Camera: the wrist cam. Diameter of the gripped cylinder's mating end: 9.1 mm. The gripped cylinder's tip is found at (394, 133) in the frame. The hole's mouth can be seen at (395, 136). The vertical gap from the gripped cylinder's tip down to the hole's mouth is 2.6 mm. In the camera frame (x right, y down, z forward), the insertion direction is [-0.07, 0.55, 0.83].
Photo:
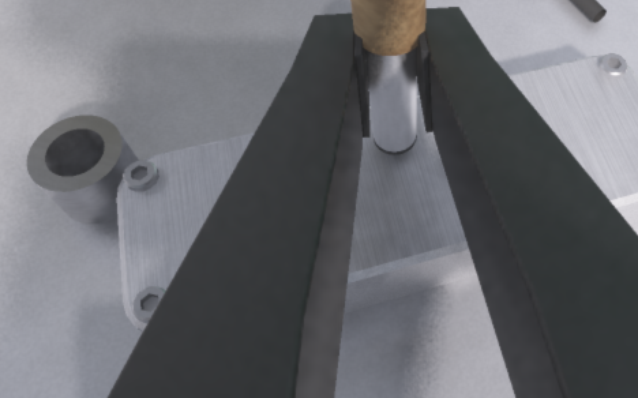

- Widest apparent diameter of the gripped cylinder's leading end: 43 px
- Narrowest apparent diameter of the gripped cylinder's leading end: 36 px
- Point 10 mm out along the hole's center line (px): (393, 110)
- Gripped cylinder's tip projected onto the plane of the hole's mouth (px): (395, 139)
